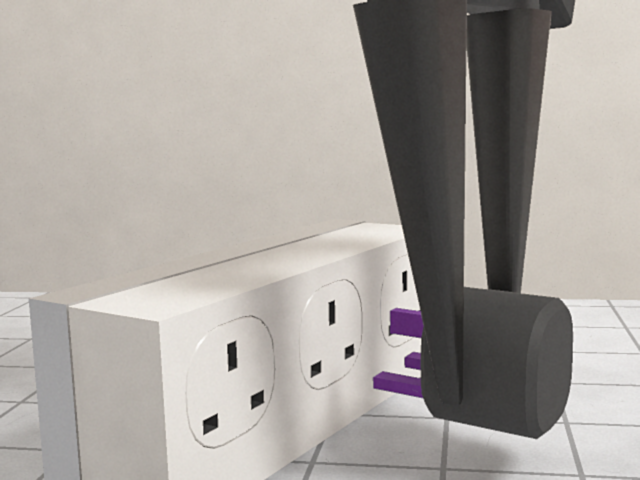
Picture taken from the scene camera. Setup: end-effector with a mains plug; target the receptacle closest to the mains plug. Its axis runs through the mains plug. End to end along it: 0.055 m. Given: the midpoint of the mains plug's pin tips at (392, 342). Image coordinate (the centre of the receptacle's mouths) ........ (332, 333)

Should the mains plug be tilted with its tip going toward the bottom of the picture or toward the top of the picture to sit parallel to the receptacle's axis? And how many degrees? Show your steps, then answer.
Tip at (392, 342)
50 mm back along its center line: (538, 366)
If it were straight, that would be at (538, 364)
The difference has a component of 1.8 px toward the bottom of the picture
At about 3.34 px/mm, that's 1.8 / 3.34 = 0.5 mm
Its back end leans asin(0.5 / 50) = 1° that way, so its tip points toward the top of the picture
Answer: 1 degree down

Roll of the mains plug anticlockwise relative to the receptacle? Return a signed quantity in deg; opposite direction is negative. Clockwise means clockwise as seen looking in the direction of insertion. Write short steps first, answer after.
Across its tip, its midline runs from (391, 308) to (392, 374)
Matched to the receptacle, that would run from (392, 308) to (392, 374)
So it's rolled about 1° anticlockwise
Answer: 1

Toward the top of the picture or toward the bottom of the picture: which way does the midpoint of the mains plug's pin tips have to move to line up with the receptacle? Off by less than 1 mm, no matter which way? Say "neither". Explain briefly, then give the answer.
Tip at (392, 342), receptacle at (332, 333)
Gap along the axis ≈ 22.9 mm
Pushed straight in, it lands at (334, 333)
Its miss has a component of 0.9 px toward the top of the picture
Scale that way ≈ 2.89 px/mm
Offset = 0.9 / 2.89 = 0.3 mm
Answer: neither

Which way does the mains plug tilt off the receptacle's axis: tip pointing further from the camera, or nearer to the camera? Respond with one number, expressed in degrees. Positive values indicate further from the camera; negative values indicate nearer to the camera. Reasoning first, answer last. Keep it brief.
If it were straight, the mains plug would be seen about 63° from end-on
It's seen about 63° from end-on
Its back end leans 63 - 63 = 0°
Answer: 0

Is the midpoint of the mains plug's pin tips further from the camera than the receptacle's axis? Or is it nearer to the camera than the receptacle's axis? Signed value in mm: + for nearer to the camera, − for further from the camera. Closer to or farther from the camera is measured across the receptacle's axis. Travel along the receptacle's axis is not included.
-0.9

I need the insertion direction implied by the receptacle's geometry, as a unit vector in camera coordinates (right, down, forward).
[-0.84, -0.06, 0.54]

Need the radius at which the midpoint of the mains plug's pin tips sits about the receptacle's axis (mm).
1.0
